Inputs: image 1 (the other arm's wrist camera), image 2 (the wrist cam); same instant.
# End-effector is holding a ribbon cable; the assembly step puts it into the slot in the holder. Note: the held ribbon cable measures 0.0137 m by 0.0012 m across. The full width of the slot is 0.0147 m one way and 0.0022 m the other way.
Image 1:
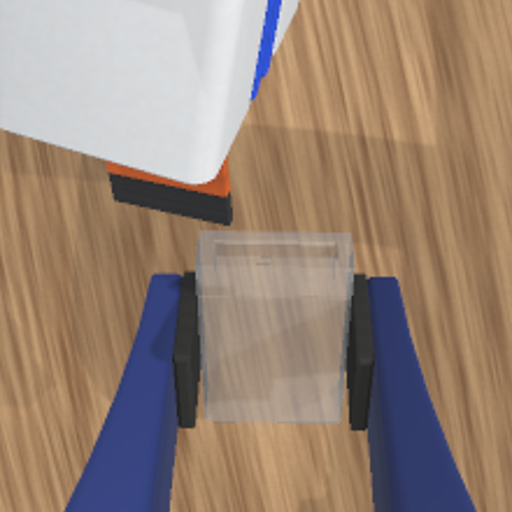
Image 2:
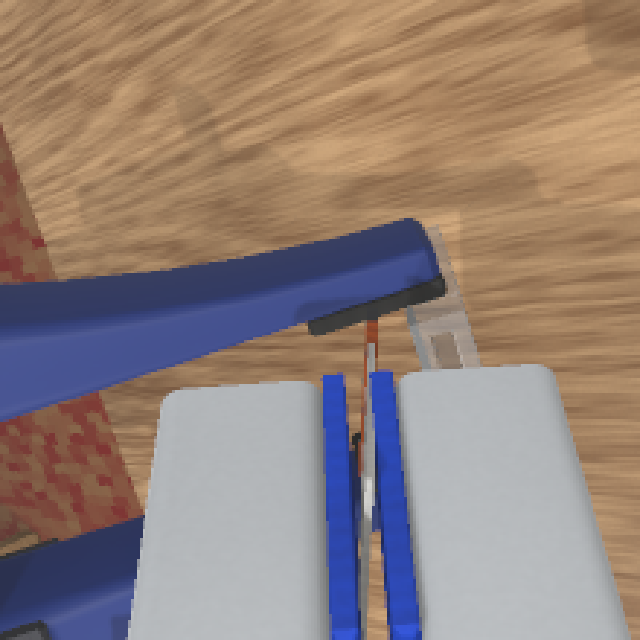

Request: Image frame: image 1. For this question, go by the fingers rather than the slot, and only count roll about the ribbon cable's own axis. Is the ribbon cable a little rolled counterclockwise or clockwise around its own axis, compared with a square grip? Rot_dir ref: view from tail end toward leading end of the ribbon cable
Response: Clockwise

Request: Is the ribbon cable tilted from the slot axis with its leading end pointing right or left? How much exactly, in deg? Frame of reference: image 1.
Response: 3.3° right

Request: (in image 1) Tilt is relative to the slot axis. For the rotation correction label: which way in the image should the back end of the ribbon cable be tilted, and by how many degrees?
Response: Right, 3.3°

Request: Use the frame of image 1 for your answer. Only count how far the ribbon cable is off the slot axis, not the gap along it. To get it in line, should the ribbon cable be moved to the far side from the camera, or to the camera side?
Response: To the far side from the camera, 7.1 mm.

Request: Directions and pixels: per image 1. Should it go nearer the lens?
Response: No

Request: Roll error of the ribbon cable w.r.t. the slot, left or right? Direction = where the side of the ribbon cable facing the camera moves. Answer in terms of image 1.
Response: Left

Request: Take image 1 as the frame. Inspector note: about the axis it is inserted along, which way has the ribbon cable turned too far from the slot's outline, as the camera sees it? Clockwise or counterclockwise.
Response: clockwise

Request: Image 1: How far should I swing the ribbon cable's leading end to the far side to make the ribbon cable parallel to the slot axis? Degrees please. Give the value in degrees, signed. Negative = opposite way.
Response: -2.3

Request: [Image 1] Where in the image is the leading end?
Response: (172, 209)

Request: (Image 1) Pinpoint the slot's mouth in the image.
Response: (275, 248)

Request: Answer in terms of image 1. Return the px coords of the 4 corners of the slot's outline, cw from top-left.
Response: (214, 241), (335, 243), (336, 255), (213, 253)

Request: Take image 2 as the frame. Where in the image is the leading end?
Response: (369, 371)

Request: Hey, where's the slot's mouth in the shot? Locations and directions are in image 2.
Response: (459, 392)

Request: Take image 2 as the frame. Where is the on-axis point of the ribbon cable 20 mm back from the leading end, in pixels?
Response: (367, 456)

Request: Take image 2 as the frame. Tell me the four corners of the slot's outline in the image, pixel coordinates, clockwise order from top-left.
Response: (432, 337), (451, 331), (486, 446), (467, 451)

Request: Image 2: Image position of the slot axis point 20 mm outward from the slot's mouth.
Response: (482, 478)

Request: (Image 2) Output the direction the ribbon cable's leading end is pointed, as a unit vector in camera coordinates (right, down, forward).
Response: [0.00, -0.32, 0.95]

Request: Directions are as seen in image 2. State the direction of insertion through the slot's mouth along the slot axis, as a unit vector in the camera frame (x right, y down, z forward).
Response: [-0.06, -0.35, 0.93]

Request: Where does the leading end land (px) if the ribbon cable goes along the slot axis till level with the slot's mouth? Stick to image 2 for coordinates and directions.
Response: (363, 325)

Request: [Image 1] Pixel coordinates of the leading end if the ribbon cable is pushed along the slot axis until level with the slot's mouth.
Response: (178, 292)

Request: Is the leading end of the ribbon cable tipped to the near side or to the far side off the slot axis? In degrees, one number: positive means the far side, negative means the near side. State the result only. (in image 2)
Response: 2.9

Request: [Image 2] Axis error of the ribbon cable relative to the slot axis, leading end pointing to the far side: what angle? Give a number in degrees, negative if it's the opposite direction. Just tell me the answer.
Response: 2.9
